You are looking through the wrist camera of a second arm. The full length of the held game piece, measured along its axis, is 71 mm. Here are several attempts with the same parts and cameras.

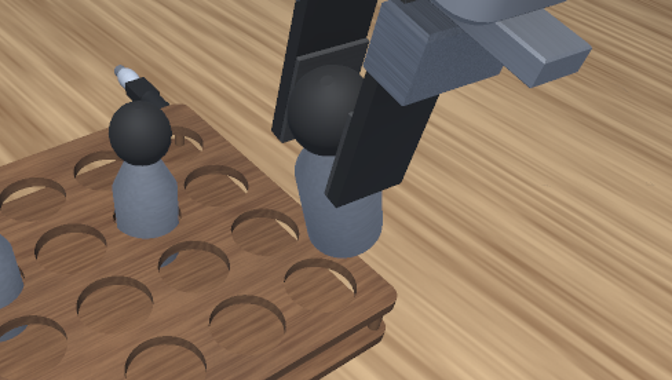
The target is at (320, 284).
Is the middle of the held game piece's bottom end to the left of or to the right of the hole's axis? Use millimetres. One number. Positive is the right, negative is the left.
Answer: 3.9
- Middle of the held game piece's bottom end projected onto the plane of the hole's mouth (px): (330, 285)
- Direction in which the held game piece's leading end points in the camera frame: [0.22, 0.37, 0.90]
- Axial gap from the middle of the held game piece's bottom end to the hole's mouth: 31.1 mm

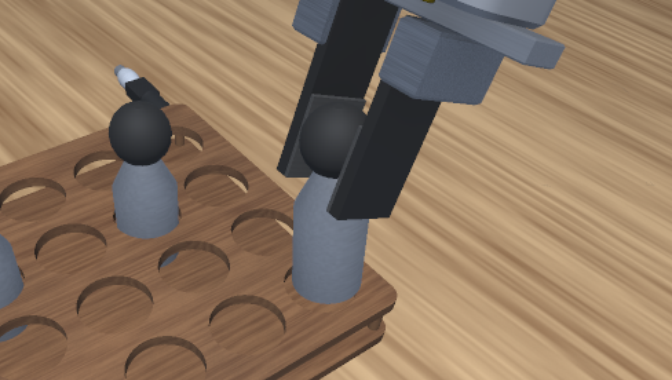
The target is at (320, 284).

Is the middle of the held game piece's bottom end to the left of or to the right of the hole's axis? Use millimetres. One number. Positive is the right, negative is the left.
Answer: 1.9
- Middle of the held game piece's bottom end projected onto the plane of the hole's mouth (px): (324, 288)
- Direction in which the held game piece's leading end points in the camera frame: [0.05, 0.68, 0.73]
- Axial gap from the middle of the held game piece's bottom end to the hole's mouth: 4.5 mm

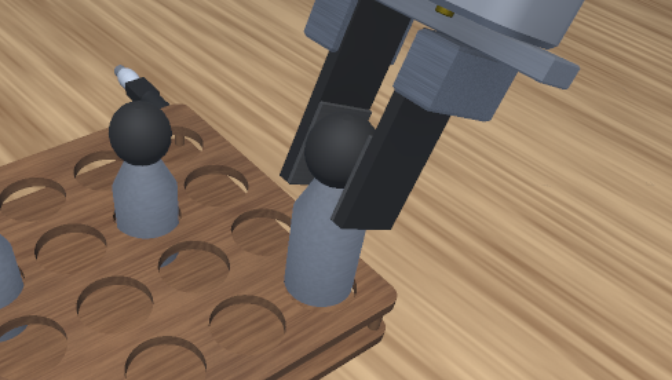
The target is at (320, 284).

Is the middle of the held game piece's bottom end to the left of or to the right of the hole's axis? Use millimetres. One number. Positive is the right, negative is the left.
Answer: -1.1
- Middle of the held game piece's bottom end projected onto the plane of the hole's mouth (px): (316, 287)
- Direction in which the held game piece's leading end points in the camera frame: [-0.03, 0.64, 0.77]
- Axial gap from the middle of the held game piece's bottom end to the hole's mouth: 2.7 mm

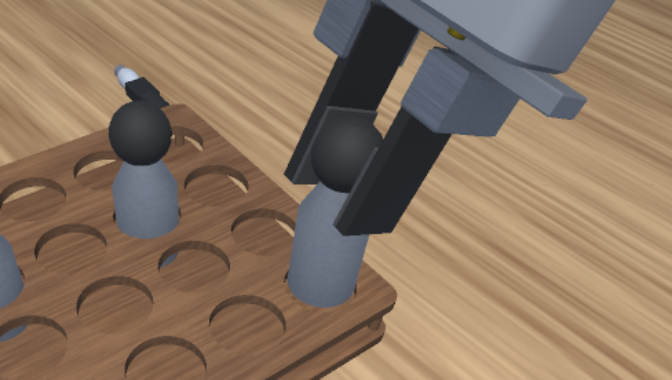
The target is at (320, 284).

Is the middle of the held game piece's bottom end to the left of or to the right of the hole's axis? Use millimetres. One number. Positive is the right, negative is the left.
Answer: 0.0
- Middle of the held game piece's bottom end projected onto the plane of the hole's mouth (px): (320, 284)
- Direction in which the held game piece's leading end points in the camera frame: [-0.04, 0.62, 0.79]
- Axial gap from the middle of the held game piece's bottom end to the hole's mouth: 0.8 mm

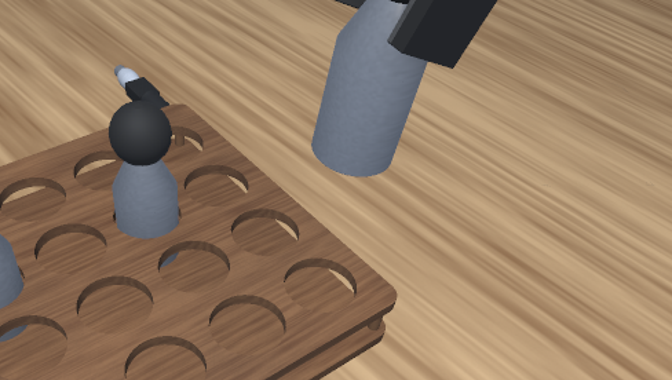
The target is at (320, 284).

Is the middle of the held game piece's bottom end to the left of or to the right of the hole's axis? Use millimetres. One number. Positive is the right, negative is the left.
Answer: 0.7
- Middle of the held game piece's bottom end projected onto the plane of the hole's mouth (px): (323, 279)
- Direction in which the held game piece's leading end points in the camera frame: [-0.11, 0.62, 0.78]
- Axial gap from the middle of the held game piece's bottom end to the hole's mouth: 59.5 mm

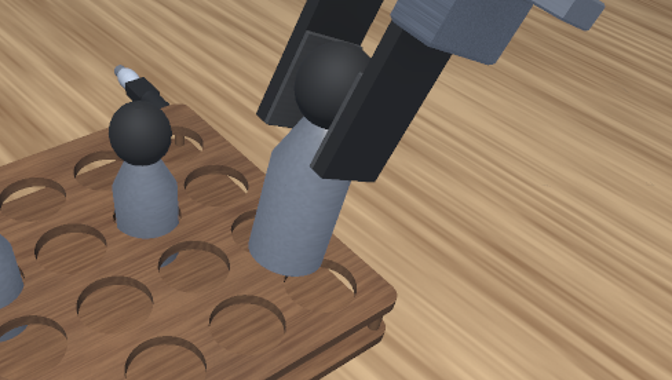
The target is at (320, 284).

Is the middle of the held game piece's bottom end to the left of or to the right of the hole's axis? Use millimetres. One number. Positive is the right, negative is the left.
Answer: -14.6
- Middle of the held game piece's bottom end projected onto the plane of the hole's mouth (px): (277, 304)
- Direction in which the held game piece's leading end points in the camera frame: [-0.19, 0.70, 0.69]
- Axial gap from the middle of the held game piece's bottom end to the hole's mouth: 27.3 mm

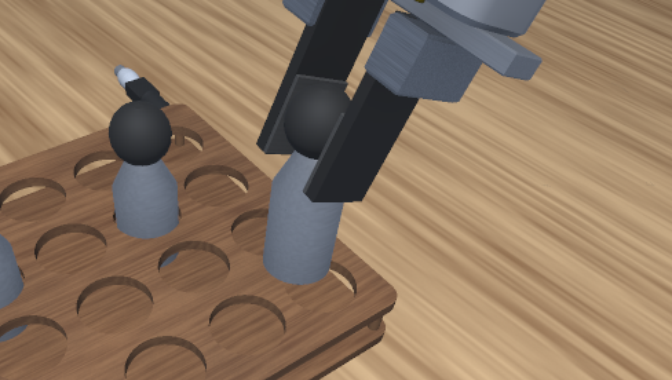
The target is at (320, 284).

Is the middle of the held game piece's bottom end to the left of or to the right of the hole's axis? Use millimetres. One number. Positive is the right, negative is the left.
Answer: -10.8
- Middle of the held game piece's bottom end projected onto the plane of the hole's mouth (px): (294, 270)
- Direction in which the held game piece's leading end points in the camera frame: [-0.06, 0.68, 0.73]
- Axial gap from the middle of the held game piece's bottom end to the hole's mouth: 4.5 mm

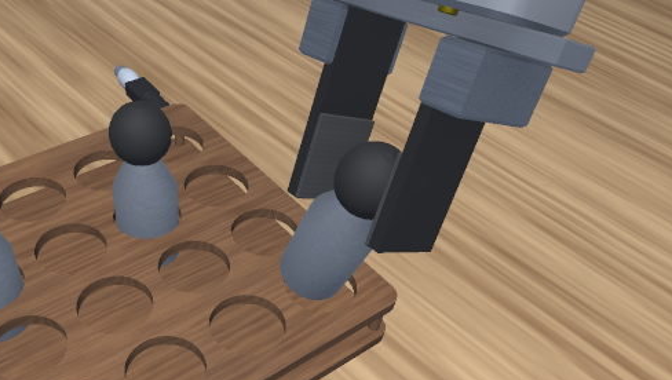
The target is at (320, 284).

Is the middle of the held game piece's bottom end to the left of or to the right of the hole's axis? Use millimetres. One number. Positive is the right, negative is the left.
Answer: -4.1
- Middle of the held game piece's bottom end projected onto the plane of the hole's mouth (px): (310, 277)
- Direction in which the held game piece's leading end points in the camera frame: [-0.20, 0.37, 0.91]
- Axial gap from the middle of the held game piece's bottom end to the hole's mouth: 4.0 mm
